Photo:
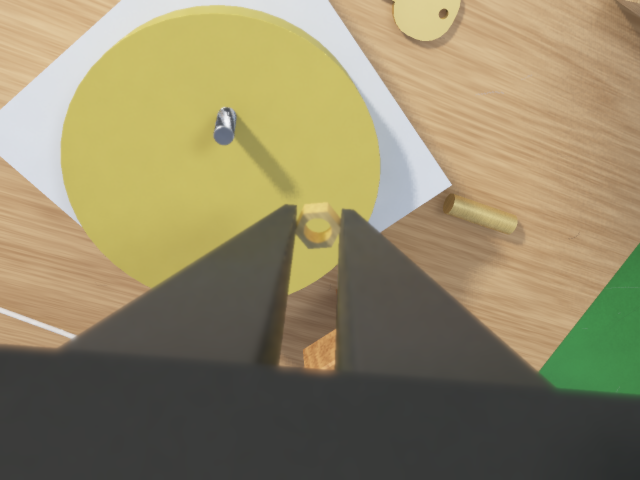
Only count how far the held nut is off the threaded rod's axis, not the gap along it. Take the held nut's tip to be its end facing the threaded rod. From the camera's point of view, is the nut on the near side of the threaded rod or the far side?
The far side.

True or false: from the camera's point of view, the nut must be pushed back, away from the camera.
False

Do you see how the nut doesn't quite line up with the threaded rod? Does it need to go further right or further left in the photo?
It needs to go further left.

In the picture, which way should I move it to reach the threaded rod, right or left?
left

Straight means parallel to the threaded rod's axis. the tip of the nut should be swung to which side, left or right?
left

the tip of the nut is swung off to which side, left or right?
right

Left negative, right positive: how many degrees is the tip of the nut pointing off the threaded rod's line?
7°
